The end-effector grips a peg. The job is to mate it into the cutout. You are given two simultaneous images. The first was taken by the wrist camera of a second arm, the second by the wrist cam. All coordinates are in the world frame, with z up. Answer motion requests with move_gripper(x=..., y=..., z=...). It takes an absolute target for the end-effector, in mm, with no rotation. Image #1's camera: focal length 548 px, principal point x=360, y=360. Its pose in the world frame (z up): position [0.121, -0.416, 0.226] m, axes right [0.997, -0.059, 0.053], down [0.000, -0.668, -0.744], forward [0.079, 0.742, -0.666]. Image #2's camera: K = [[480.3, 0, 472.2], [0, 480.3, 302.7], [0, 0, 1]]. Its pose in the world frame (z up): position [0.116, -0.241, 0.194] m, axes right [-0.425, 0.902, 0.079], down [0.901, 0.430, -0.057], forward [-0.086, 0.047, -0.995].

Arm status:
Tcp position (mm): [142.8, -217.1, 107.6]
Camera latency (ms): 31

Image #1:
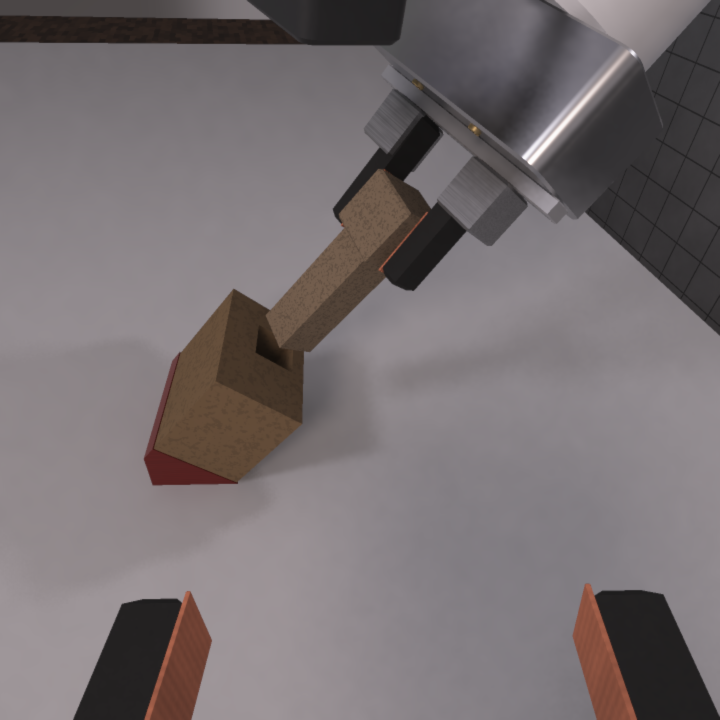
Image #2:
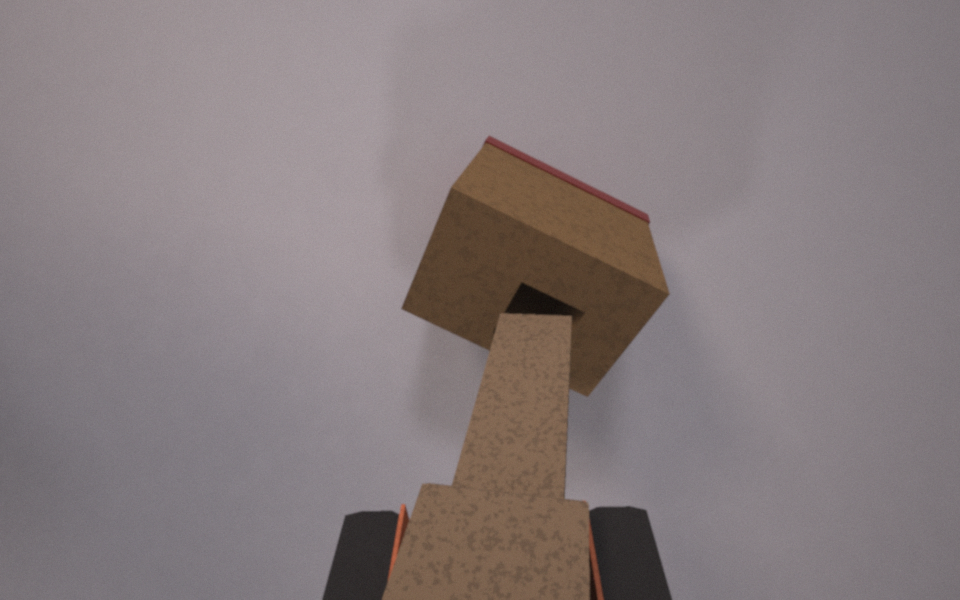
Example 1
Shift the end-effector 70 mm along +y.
move_gripper(x=142.8, y=-147.1, z=107.6)

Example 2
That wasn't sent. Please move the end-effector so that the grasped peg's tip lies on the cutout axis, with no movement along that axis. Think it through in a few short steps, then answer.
Now at [142.8, -217.1, 107.6]
Move by [0.2, -0.5, -0.1]
x: 142.8 + 0.2 = 143.0
y: -217.1 - 0.5 = -217.6
z: 107.6 - 0.1 = 107.5
So: move_gripper(x=143.0, y=-217.6, z=107.5)
